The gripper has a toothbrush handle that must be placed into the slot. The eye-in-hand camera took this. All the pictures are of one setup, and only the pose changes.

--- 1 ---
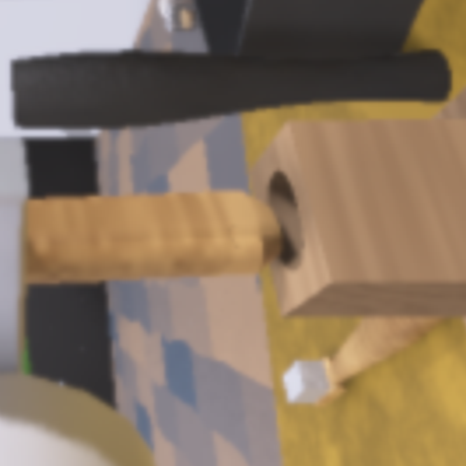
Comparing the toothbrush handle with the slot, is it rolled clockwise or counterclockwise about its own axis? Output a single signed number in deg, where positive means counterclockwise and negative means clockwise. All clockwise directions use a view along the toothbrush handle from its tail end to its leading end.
26
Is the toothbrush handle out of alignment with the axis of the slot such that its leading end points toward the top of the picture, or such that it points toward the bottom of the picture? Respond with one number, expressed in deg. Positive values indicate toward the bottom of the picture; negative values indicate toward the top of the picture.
-2
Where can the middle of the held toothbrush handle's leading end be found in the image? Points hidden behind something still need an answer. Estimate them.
(271, 229)
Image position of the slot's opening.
(284, 220)
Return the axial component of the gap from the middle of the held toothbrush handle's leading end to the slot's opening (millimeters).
0 mm

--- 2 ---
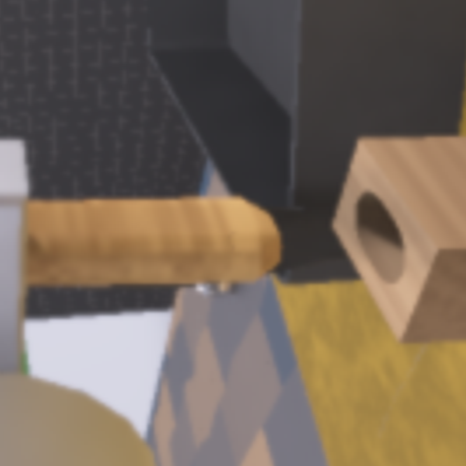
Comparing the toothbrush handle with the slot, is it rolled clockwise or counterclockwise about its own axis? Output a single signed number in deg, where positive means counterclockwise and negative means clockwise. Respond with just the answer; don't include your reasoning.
0
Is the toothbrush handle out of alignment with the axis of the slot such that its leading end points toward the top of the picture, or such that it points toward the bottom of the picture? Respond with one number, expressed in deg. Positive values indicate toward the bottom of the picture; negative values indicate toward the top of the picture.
0
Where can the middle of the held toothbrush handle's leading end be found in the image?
(270, 238)
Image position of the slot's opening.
(378, 236)
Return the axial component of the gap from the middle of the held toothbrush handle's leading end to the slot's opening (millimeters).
17 mm

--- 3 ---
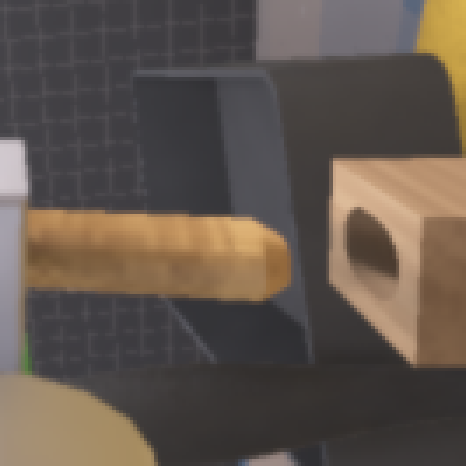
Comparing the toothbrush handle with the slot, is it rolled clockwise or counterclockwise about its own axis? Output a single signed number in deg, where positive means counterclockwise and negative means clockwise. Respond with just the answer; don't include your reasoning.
-1
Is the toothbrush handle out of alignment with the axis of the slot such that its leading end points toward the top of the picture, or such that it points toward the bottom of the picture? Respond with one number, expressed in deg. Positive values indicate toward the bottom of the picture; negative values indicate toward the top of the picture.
4
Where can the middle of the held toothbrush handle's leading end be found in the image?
(283, 260)
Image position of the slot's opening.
(370, 252)
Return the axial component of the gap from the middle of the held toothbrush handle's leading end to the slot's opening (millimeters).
11 mm

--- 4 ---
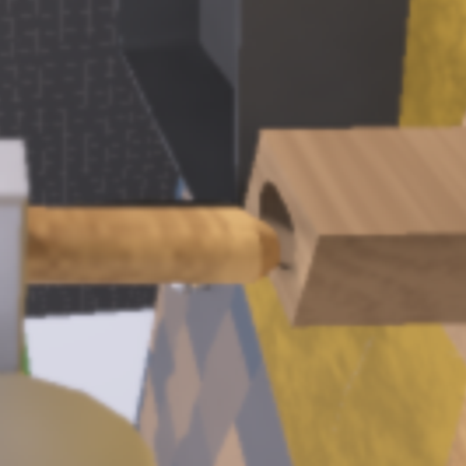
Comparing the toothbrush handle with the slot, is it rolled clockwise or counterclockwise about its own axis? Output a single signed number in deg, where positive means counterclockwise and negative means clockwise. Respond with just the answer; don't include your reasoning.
27
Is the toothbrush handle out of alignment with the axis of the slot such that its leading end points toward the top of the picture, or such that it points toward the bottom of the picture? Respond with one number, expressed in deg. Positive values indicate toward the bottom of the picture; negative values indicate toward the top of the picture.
1
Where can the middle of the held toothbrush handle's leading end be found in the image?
(269, 245)
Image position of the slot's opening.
(276, 224)
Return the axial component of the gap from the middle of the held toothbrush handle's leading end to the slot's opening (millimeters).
3 mm

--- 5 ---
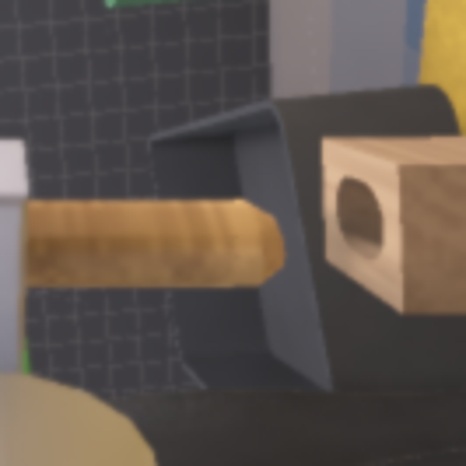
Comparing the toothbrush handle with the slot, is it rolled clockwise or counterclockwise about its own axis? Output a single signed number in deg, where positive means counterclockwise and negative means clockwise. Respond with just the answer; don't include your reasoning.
-31
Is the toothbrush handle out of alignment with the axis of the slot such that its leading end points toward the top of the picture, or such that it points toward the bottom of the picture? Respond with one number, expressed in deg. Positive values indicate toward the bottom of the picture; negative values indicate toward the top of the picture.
0
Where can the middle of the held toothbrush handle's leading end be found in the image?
(275, 241)
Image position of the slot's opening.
(358, 217)
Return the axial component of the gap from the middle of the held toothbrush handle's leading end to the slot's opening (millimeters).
11 mm

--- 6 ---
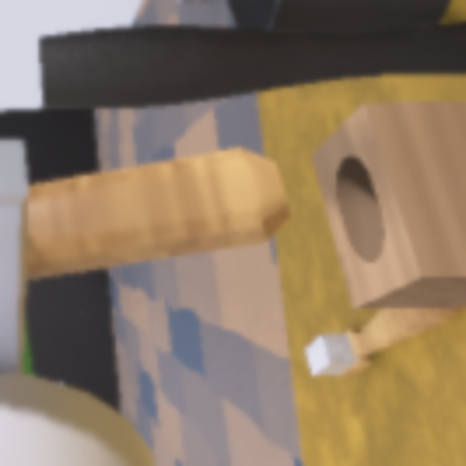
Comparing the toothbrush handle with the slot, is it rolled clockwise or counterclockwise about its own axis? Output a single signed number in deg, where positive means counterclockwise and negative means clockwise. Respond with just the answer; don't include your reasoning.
0
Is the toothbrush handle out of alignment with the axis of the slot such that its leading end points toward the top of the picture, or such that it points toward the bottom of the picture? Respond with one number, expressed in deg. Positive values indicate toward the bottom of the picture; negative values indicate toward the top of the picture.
-8
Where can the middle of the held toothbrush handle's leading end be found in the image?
(281, 189)
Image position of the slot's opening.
(358, 208)
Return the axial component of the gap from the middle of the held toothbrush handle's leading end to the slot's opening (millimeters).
11 mm

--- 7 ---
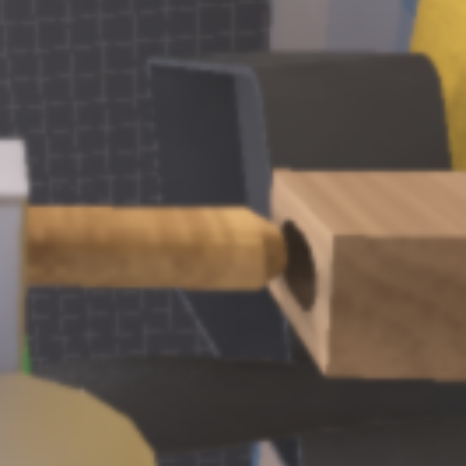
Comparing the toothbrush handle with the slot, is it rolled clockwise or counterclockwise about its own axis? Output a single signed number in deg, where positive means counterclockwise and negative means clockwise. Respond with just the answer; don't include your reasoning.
-3
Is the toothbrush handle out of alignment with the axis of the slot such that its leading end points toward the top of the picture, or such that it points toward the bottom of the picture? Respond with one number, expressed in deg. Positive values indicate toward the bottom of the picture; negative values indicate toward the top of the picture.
0
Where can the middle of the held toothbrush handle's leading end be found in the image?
(277, 248)
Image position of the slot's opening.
(297, 264)
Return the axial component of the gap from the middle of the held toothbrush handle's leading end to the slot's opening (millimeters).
1 mm

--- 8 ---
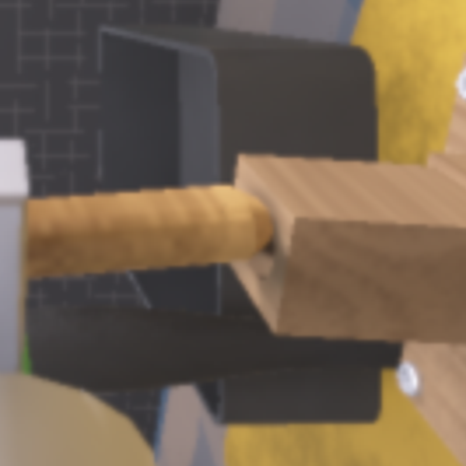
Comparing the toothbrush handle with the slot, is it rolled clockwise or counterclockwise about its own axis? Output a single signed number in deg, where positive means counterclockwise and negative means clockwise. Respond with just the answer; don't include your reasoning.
-1
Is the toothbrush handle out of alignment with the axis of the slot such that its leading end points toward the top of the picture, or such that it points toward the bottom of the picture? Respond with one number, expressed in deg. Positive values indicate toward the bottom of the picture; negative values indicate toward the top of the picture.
-7
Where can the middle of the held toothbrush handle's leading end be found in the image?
(260, 219)
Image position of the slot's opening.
(255, 237)
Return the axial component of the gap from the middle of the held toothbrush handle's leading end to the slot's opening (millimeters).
1 mm
